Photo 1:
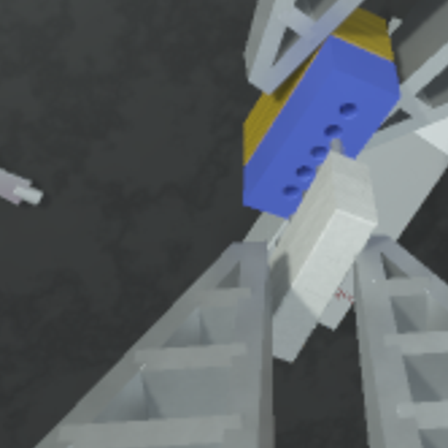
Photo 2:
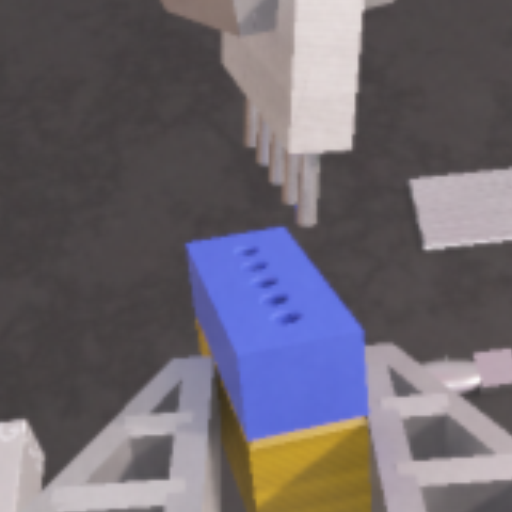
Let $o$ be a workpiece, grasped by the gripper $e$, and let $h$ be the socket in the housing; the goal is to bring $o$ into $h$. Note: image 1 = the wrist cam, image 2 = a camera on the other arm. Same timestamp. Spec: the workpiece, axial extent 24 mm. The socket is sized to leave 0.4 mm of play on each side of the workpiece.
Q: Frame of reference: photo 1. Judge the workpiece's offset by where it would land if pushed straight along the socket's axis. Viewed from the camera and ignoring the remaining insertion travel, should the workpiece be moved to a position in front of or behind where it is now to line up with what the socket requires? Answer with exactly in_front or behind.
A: behind
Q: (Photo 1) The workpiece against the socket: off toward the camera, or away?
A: toward the camera
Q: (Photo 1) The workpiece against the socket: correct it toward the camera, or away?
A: away
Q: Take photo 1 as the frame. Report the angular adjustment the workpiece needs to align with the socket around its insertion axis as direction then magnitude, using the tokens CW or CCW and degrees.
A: CW 2
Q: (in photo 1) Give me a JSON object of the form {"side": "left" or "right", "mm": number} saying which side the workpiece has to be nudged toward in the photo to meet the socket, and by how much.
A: {"side": "right", "mm": 2.2}
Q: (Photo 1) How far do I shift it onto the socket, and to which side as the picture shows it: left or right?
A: 2.2 mm to the right
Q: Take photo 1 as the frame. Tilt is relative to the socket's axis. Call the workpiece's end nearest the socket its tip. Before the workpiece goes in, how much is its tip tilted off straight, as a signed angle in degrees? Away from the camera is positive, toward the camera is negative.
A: +11°
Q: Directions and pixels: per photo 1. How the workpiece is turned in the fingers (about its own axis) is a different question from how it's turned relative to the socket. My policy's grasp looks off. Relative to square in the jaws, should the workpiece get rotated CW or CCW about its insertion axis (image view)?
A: CCW
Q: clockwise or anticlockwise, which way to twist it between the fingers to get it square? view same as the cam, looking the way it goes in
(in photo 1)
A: anticlockwise
